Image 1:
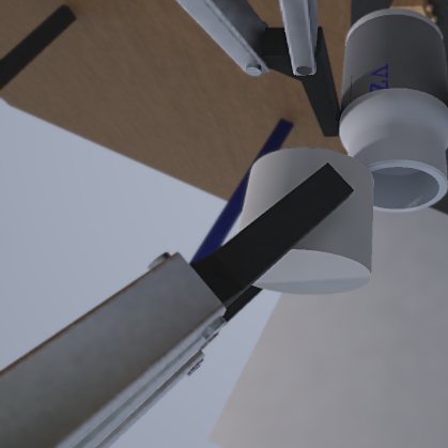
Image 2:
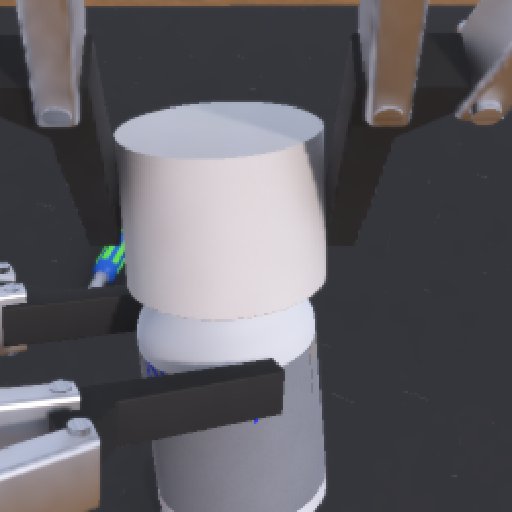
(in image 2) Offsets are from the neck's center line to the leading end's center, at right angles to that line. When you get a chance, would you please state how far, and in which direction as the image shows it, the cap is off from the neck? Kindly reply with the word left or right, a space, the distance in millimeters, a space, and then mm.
right 1.2 mm

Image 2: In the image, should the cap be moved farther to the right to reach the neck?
No

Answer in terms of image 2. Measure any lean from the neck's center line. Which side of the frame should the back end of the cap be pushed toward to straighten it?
Left

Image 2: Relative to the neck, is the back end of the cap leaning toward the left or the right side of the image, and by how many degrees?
Toward the right side, 2 degrees

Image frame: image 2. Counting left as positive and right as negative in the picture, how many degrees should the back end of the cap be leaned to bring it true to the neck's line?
2°

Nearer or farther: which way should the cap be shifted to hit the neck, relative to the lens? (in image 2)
Farther

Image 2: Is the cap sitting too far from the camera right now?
No

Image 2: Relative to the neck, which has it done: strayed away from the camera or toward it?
toward
